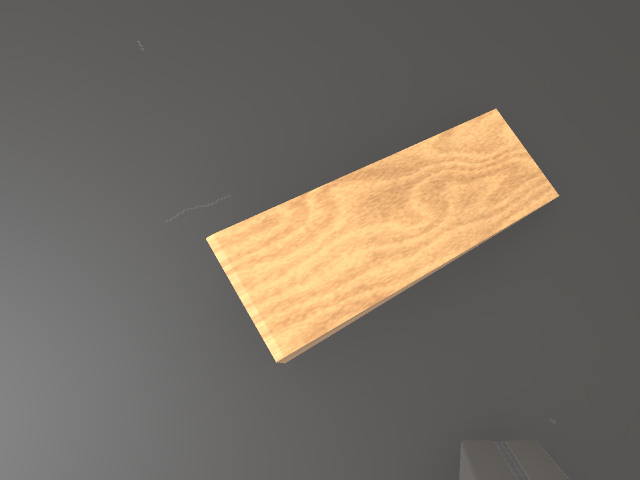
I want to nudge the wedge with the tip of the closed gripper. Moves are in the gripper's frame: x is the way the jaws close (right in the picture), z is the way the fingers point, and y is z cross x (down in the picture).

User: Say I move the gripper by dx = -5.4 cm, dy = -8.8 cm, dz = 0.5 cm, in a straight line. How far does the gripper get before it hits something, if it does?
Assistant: About 4.2 cm
